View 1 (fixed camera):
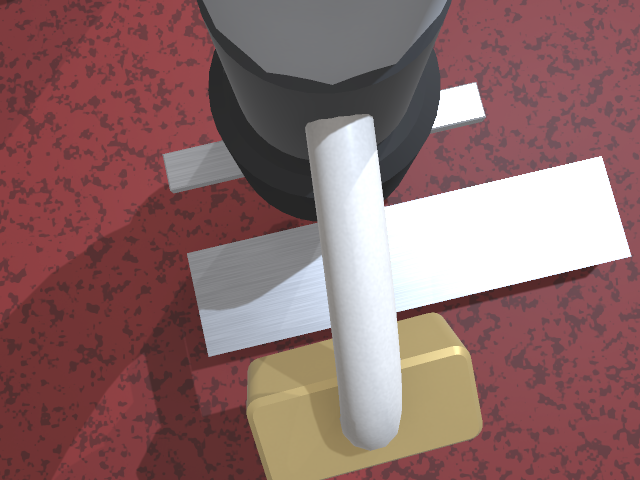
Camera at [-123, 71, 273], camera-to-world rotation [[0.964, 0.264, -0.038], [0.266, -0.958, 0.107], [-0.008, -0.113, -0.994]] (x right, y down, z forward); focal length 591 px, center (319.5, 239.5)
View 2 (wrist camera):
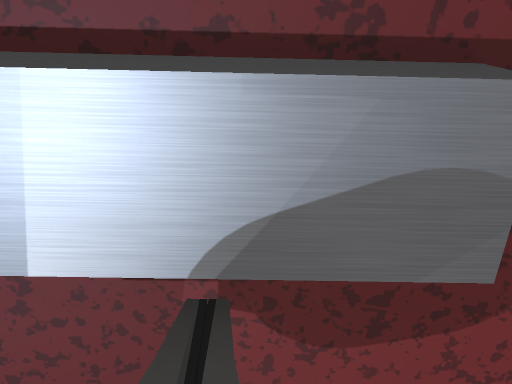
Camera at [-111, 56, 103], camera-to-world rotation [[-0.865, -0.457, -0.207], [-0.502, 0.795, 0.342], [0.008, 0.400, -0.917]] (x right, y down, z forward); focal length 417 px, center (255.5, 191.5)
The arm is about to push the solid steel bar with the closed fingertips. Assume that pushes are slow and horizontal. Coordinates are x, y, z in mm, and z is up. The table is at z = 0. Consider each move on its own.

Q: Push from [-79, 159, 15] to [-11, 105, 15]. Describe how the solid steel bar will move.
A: It slides, and turns clockwise by about 35° (seen from above).

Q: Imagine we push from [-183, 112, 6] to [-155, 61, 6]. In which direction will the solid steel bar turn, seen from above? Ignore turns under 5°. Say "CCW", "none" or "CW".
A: CCW
